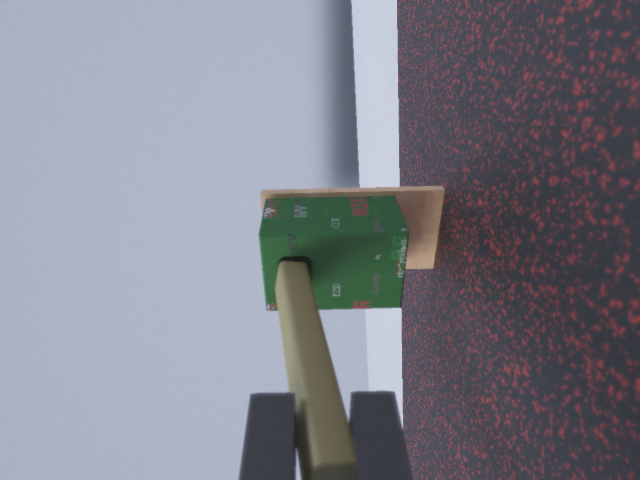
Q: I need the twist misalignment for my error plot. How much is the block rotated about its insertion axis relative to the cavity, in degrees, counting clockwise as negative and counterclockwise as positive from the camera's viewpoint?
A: -12°
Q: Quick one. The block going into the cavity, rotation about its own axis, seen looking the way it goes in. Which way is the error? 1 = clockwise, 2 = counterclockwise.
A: 1
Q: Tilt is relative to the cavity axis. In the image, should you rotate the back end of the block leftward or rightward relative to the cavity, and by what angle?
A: Leftward, 8°
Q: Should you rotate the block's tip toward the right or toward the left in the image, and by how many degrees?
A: Toward the right, 8°
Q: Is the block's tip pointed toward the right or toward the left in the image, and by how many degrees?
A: Toward the left, 8°
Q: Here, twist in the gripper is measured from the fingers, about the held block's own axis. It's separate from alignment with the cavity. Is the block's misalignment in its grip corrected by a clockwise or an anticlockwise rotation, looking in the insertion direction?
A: Anticlockwise
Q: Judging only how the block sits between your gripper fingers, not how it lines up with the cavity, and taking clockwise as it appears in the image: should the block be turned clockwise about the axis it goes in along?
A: No
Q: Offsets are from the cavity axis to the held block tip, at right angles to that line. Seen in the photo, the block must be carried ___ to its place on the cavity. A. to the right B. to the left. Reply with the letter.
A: A
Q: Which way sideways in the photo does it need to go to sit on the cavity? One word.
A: right
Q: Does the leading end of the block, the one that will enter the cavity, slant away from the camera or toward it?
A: away
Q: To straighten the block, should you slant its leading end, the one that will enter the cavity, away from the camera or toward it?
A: toward
